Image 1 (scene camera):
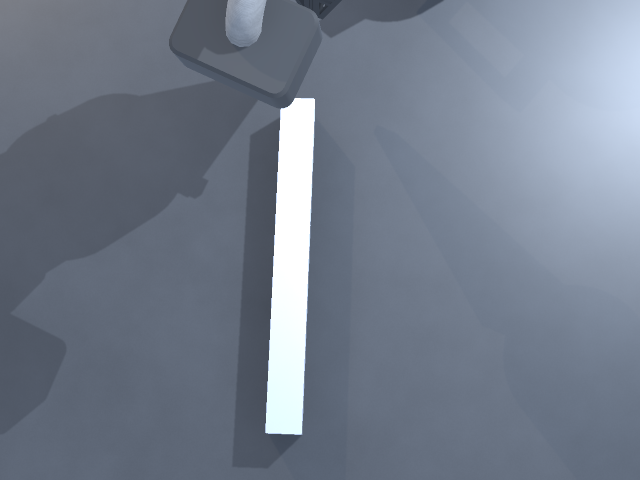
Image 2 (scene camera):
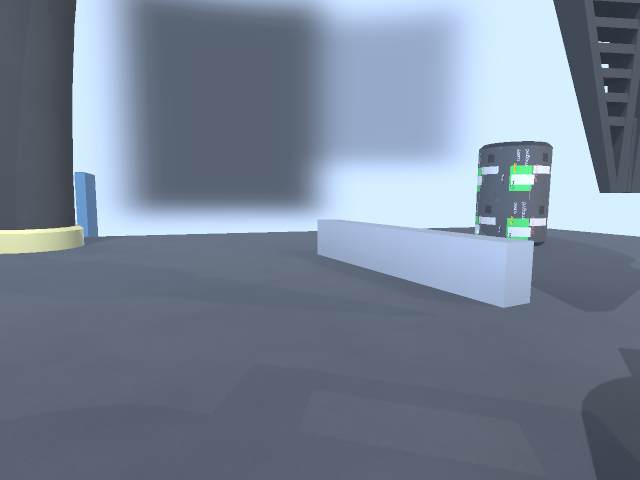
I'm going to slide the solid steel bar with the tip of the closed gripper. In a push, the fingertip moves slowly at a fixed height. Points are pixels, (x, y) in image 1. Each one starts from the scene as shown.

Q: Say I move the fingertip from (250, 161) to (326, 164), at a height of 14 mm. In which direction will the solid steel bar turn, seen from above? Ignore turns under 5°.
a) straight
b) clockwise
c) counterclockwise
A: b

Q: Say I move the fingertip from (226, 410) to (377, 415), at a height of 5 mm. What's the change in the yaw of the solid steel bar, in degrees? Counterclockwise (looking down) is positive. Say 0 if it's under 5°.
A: 32

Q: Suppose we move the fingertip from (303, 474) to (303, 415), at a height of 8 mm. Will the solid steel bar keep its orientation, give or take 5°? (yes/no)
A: yes

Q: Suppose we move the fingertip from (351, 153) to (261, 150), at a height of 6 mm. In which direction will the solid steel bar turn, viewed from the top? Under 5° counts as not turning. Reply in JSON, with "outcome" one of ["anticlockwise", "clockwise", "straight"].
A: {"outcome": "anticlockwise"}

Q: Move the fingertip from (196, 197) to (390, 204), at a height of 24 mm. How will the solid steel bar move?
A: It slides, and turns clockwise by about 40° (seen from above).

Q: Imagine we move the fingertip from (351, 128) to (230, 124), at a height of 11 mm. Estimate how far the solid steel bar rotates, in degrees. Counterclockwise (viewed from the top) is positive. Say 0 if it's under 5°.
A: 27
